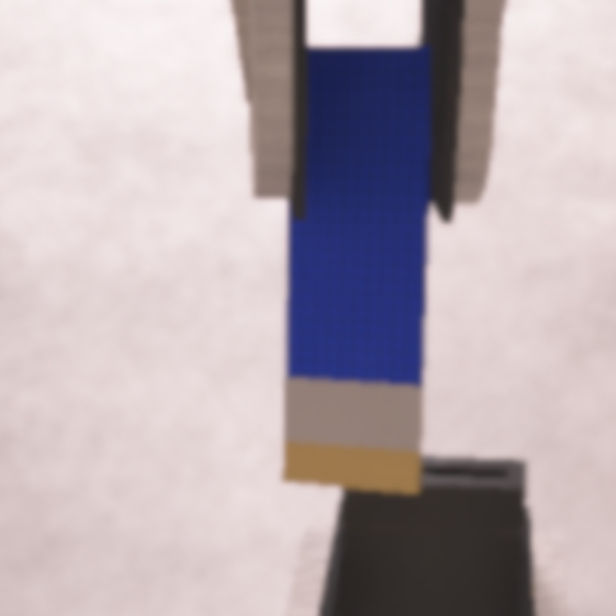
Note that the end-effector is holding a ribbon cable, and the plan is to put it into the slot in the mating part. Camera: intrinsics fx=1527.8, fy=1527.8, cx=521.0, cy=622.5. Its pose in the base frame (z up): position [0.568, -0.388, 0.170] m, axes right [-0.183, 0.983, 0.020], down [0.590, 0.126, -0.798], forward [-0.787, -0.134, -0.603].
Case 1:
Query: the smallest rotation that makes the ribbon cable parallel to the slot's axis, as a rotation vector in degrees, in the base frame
[-5, 25, -1]
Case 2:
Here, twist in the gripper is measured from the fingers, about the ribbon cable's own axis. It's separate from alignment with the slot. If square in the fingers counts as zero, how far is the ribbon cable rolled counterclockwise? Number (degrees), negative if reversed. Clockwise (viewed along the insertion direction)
-28
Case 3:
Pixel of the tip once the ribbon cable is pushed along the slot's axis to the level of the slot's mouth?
(351, 515)
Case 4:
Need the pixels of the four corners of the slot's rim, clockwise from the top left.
(363, 463), (505, 469), (505, 476), (362, 470)
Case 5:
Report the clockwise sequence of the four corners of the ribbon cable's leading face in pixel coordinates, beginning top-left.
(282, 482), (286, 481), (420, 493), (417, 493)
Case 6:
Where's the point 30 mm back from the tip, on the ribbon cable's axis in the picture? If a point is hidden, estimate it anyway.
(359, 160)
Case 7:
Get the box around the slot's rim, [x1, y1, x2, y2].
[362, 463, 505, 476]
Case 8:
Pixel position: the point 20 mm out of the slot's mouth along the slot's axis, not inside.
(439, 286)
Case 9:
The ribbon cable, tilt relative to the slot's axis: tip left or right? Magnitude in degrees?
Left, 1°
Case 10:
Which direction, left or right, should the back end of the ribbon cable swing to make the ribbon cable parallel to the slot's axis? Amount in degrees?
Left, 1°
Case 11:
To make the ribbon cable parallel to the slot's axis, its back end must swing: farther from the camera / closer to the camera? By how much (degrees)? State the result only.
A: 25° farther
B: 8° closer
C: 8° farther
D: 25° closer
D
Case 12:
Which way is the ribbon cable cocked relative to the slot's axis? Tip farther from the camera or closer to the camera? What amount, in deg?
Closer, 25°
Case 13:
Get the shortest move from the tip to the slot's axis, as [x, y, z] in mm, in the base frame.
[-10.4, 5.8, -0.4]
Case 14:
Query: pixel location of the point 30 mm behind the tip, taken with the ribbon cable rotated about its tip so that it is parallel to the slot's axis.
(348, 181)
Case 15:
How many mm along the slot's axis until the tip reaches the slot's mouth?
3.1 mm
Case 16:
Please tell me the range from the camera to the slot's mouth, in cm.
15.6 cm
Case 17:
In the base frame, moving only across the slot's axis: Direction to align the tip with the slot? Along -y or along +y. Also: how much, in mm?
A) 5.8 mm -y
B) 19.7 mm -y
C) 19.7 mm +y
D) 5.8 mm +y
D
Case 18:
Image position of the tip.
(350, 487)
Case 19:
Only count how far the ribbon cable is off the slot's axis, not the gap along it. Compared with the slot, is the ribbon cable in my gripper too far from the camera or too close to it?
It's too close to the camera.
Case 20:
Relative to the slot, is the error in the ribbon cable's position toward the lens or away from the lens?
Toward the lens
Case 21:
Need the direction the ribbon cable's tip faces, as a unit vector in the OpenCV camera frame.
[-0.05, 0.98, 0.20]
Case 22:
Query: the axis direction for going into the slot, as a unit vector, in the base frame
[0.01, -0.04, -1.00]
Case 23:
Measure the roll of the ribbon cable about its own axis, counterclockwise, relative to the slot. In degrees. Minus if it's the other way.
-19
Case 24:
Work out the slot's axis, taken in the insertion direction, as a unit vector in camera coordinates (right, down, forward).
[-0.06, 0.80, 0.60]
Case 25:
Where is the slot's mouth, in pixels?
(434, 469)
